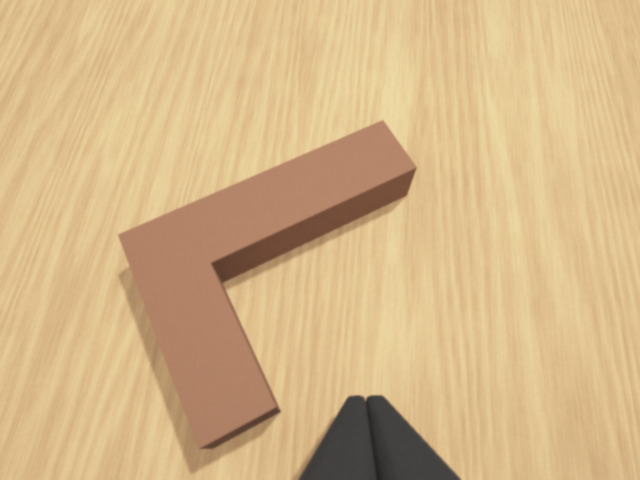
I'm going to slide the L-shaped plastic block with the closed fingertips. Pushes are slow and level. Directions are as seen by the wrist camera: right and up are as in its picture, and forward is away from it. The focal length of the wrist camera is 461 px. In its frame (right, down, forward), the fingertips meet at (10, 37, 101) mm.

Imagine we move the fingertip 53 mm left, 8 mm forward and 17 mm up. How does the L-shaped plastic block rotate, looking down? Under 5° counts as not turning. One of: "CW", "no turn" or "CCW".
CW

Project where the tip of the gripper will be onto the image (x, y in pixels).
(137, 323)

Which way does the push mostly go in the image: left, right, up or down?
left
